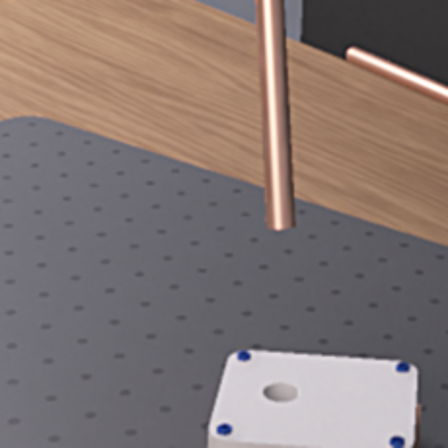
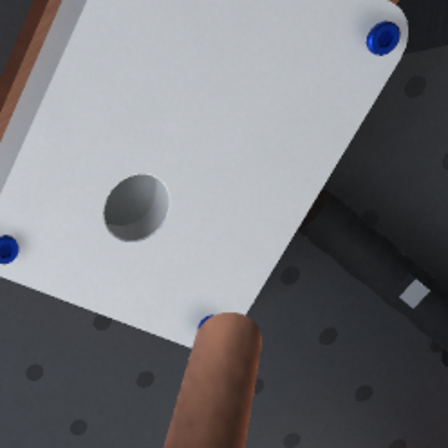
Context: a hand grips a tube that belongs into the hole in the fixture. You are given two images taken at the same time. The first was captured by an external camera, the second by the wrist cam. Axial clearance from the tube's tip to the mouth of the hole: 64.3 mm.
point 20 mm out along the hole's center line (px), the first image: (284, 341)

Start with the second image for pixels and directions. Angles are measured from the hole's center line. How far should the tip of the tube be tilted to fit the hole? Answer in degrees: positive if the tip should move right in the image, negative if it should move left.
-21.1°

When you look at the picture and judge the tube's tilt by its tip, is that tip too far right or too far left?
The tip is too far right.
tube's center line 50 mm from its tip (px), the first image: (274, 83)
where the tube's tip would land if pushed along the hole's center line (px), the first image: (272, 392)

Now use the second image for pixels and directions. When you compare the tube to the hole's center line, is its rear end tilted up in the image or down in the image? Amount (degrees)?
down, 0.6°

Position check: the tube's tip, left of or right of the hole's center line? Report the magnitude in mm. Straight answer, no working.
0 mm

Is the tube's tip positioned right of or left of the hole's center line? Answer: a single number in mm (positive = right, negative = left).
0
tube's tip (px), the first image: (281, 227)
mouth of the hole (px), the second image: (136, 208)
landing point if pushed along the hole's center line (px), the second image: (133, 224)
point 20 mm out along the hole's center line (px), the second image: (161, 238)

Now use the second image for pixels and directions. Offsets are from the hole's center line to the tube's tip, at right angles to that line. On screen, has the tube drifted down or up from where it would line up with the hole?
Down

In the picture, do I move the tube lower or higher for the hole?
Move it higher in the picture.
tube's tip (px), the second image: (227, 343)
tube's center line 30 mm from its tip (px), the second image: (209, 421)
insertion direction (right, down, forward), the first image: [-0.07, 0.97, 0.25]
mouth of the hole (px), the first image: (281, 392)
